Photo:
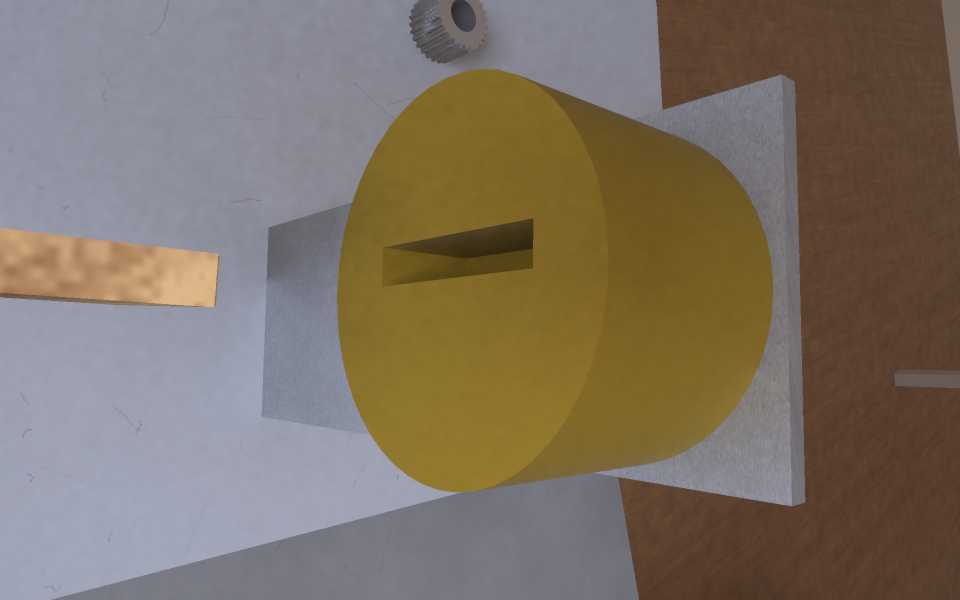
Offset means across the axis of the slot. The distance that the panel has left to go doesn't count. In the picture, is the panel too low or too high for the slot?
It's too low in the picture.
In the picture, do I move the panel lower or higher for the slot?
Move it higher in the picture.
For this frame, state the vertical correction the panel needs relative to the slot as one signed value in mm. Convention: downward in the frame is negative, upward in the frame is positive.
+7.3 mm
